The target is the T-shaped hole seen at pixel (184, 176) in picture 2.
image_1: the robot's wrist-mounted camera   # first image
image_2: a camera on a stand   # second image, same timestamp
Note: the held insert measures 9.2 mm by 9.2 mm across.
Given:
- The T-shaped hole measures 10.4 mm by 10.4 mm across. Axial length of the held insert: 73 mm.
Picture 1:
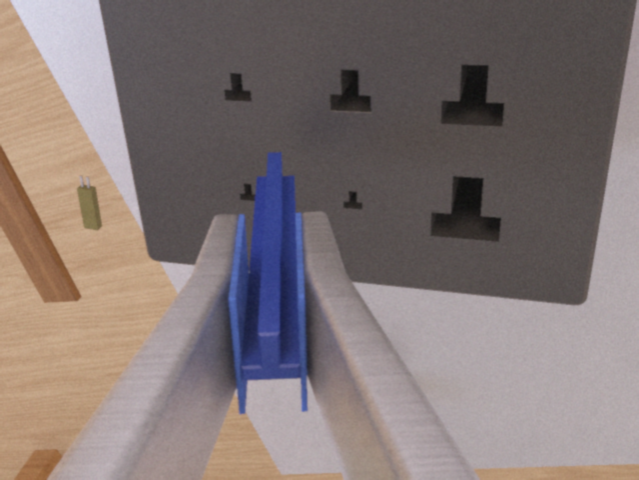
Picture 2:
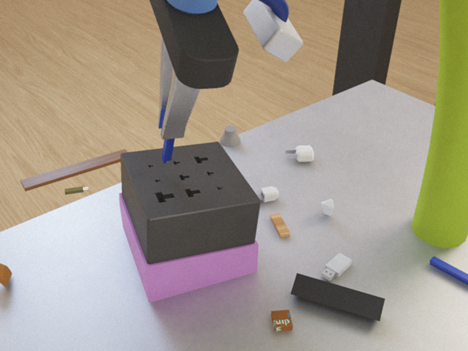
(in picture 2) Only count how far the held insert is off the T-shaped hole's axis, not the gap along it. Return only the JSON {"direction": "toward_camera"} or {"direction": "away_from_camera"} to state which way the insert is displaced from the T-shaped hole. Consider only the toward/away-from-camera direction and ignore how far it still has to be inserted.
{"direction": "away_from_camera"}

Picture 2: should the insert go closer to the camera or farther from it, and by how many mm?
closer to the camera, 10.4 mm

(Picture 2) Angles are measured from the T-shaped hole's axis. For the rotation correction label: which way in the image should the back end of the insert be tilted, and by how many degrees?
Left, 5°

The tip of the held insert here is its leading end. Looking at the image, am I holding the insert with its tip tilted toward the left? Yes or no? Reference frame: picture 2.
Yes

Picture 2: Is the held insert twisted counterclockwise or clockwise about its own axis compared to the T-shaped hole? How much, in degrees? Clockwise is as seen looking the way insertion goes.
2 deg clockwise

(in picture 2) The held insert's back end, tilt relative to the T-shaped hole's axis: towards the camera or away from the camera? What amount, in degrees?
17 deg towards

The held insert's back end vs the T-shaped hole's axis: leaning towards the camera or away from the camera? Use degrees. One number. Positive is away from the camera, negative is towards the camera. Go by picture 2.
-17

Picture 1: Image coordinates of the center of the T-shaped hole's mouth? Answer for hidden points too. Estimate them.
(349, 91)

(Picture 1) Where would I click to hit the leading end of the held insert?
(275, 169)

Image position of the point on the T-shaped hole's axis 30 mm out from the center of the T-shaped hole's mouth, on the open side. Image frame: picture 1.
(317, 135)

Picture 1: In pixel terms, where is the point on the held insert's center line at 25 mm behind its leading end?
(274, 215)

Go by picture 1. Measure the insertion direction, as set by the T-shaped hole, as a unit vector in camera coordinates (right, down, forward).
[0.26, -0.48, 0.84]

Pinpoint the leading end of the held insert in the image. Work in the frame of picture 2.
(166, 160)

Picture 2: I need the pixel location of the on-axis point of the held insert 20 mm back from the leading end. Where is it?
(168, 147)

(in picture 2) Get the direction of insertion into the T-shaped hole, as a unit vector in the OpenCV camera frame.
[-0.09, 0.83, 0.55]

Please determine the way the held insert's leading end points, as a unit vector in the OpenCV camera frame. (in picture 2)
[-0.20, 0.63, 0.75]

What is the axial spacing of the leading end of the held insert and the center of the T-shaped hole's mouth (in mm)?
14.0

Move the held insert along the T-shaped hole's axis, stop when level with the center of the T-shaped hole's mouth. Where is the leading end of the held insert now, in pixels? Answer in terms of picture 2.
(166, 171)

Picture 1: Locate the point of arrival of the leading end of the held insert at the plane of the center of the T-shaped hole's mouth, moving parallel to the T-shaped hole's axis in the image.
(292, 148)
